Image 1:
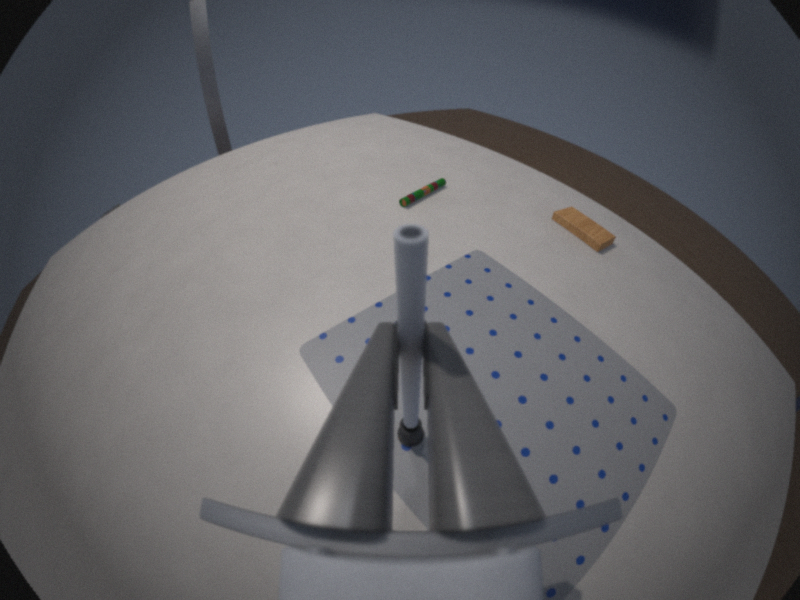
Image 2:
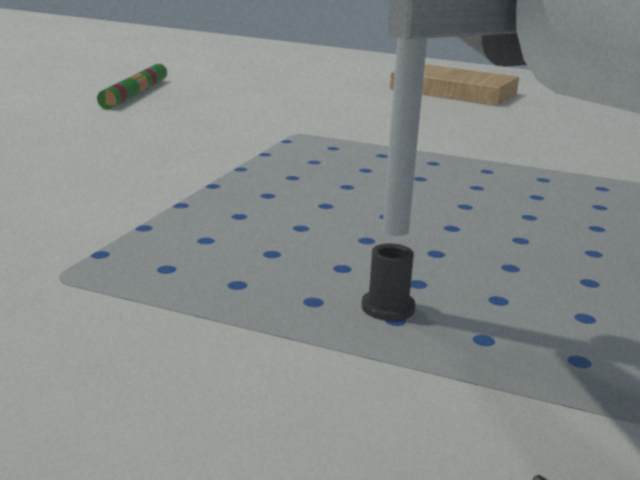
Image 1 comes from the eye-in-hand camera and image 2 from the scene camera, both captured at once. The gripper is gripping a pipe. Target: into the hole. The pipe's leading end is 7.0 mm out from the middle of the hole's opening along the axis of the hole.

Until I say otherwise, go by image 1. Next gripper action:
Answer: It's lined up and straight, so guide it straight in.
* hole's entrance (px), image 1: (410, 424)
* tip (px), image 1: (410, 421)
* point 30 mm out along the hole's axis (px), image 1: (410, 404)
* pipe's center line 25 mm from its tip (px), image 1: (410, 403)
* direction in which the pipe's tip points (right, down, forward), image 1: [0.00, 0.67, 0.74]
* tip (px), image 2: (395, 230)
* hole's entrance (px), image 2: (392, 251)
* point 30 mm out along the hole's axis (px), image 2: (401, 155)
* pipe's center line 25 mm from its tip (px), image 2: (402, 149)
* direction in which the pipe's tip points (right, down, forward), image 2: [-0.04, 0.92, 0.40]
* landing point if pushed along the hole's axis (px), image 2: (393, 252)
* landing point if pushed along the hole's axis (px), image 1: (410, 425)
